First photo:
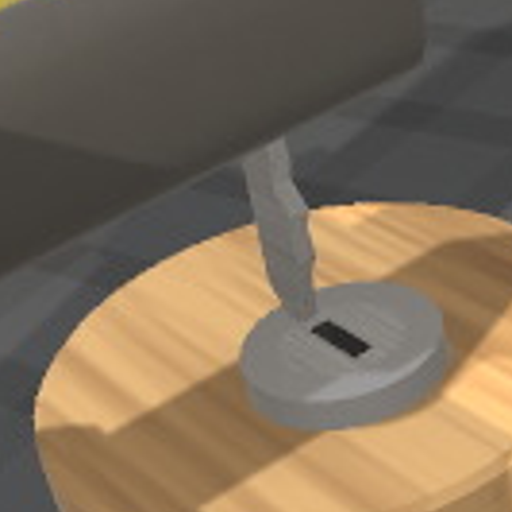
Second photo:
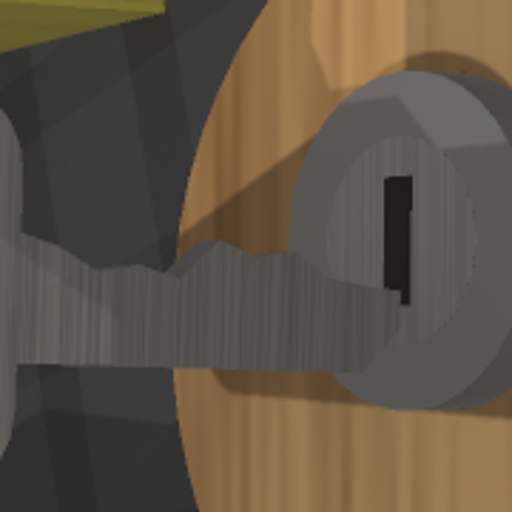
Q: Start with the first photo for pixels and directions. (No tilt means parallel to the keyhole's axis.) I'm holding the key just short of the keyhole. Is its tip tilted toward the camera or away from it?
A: Away from the camera.
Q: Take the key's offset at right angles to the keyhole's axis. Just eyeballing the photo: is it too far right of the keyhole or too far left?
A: It's too far left.
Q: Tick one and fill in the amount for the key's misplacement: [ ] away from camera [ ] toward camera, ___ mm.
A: Away from camera, 3.5 mm
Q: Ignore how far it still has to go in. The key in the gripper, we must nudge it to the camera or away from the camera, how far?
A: To the camera, 3.5 mm.
